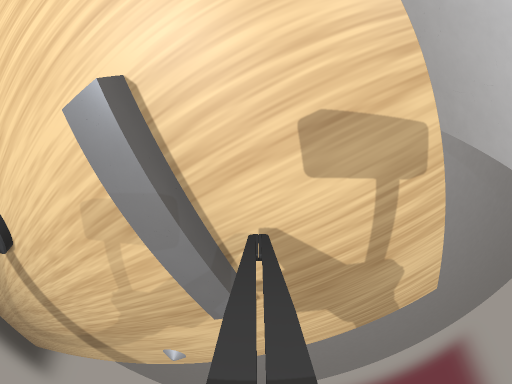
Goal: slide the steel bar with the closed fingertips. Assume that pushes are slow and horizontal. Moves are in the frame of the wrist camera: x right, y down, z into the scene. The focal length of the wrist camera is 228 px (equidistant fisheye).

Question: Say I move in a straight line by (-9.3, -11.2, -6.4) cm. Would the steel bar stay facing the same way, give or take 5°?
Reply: Yes.
